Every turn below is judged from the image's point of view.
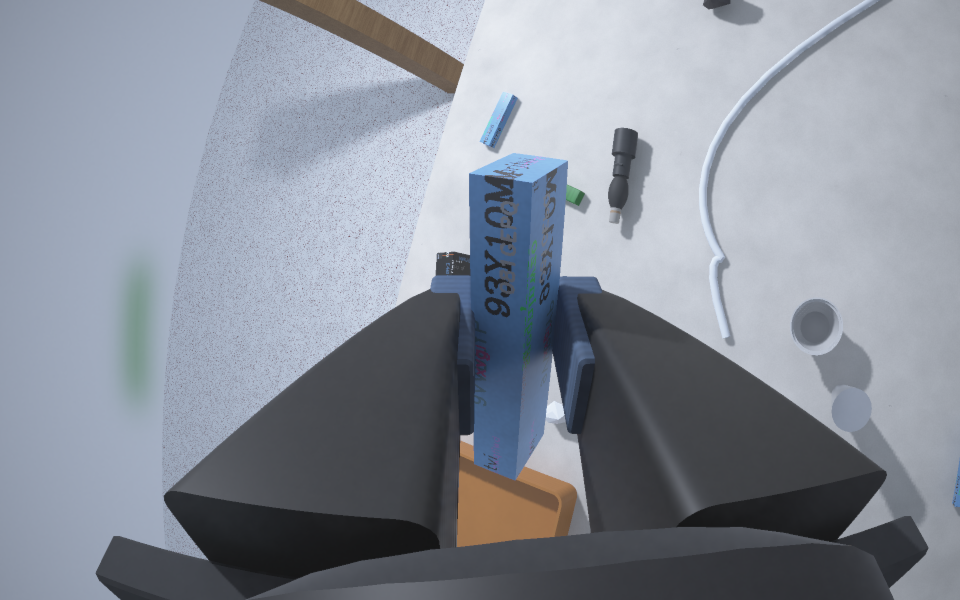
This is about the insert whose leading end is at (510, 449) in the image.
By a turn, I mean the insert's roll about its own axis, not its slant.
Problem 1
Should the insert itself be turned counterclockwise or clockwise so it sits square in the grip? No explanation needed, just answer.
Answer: Counterclockwise
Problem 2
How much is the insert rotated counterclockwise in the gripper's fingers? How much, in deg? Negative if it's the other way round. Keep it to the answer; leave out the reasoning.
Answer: -28
